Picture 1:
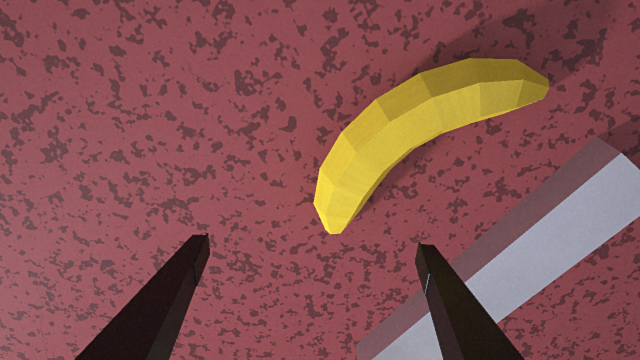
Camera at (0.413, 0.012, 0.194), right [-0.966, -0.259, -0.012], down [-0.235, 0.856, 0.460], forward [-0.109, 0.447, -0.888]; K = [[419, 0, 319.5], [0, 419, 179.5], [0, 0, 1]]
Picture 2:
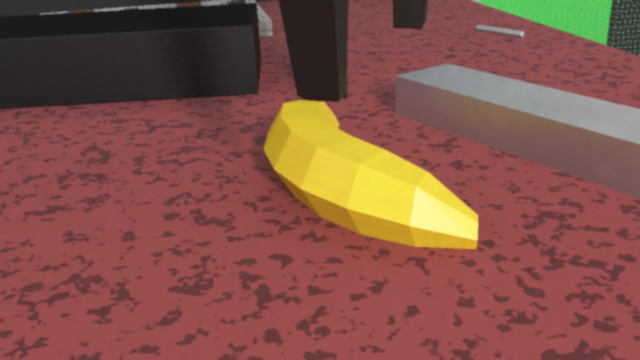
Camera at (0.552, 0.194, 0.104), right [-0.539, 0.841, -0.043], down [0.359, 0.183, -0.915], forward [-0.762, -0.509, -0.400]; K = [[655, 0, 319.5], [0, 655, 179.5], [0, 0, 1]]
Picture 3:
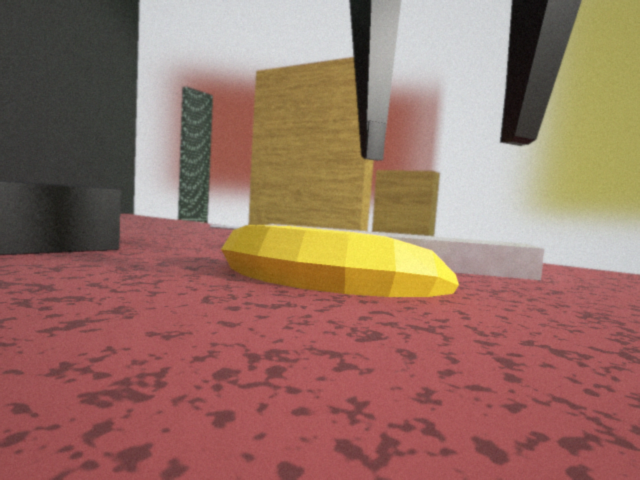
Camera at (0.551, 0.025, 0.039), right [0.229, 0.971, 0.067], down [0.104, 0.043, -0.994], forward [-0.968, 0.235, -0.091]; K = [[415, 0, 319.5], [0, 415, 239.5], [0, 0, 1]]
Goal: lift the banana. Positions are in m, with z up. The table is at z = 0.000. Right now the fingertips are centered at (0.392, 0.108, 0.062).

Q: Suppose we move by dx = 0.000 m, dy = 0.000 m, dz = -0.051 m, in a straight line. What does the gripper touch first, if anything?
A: Nothing
